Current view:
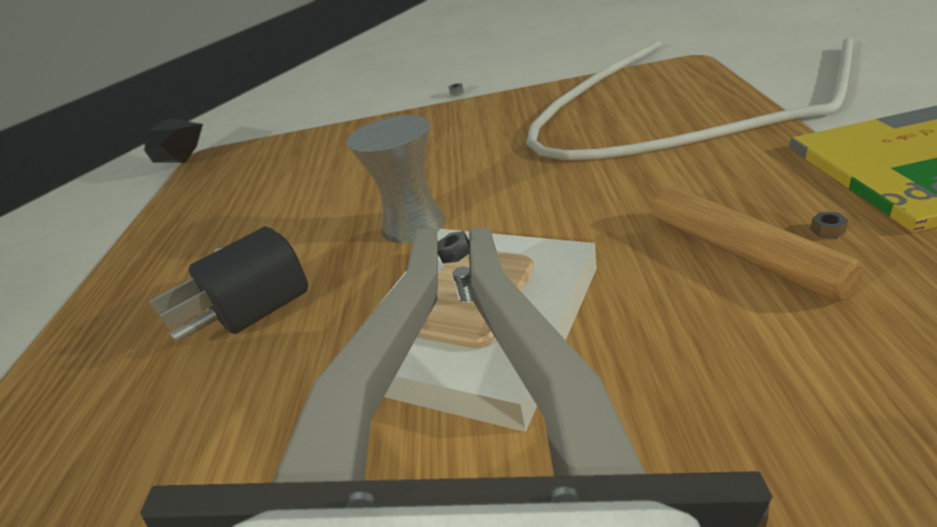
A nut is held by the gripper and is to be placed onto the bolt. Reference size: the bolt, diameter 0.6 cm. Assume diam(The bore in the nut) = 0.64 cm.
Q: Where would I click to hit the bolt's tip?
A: [461, 271]
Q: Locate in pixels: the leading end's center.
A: [457, 254]
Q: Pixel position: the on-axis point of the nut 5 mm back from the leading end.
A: [450, 241]
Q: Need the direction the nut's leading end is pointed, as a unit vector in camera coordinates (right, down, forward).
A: [0.41, 0.79, 0.45]
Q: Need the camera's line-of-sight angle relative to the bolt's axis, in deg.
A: 54.9°
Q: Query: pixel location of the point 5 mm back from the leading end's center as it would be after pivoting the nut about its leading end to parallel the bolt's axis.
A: [454, 240]
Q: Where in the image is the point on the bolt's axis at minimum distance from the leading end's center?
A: [456, 252]
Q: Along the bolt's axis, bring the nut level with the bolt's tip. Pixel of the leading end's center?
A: [461, 273]
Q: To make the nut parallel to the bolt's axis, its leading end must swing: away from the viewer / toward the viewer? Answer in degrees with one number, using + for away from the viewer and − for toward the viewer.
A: 7.0
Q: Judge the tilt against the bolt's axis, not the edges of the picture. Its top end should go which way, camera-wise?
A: Toward the camera.
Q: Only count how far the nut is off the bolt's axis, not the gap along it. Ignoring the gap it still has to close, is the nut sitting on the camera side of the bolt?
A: Yes
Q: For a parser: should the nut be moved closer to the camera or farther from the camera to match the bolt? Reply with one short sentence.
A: It should be moved farther from the camera.
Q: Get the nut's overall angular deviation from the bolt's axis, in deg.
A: 14.6°
